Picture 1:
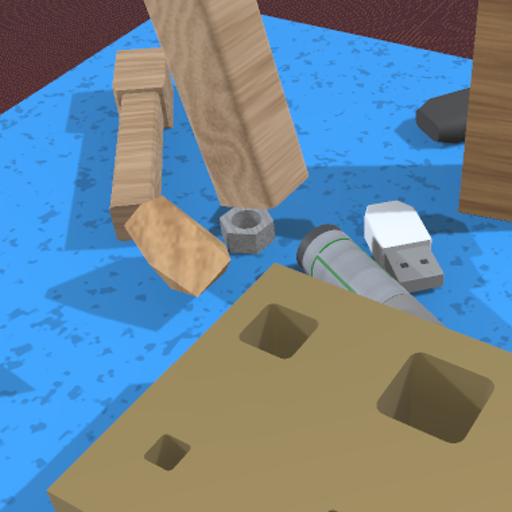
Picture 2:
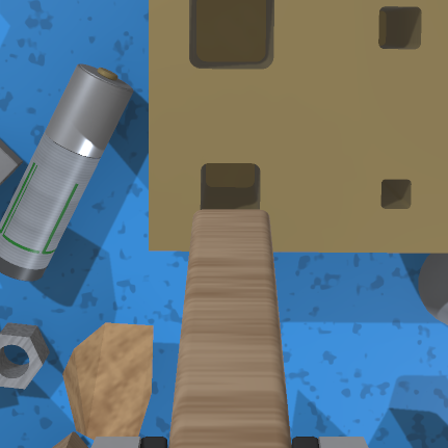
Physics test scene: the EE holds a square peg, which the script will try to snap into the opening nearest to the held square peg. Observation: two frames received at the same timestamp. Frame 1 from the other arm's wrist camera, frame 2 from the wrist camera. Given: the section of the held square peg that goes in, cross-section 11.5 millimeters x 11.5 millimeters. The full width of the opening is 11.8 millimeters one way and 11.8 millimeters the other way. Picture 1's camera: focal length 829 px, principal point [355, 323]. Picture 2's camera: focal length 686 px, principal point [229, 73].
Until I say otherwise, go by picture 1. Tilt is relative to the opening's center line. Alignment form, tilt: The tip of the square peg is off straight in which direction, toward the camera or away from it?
The tip is off straight by 10° toward the camera.
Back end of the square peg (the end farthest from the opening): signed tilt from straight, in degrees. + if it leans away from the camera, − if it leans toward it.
10°
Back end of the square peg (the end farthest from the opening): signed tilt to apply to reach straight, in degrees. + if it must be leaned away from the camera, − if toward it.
-10°
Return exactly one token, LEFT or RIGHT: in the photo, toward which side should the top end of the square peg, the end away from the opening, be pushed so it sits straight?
RIGHT
